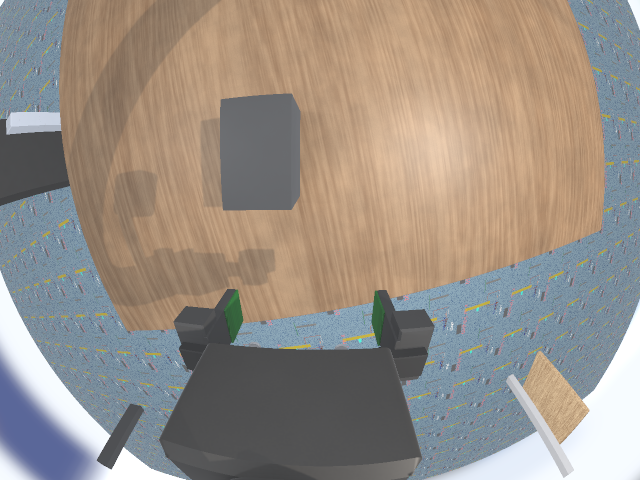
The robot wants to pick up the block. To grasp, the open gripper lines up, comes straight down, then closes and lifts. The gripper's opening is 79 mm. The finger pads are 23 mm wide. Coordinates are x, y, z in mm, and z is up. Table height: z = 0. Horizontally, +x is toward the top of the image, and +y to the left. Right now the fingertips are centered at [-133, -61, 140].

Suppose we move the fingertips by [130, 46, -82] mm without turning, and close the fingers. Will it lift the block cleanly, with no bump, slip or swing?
Yes.
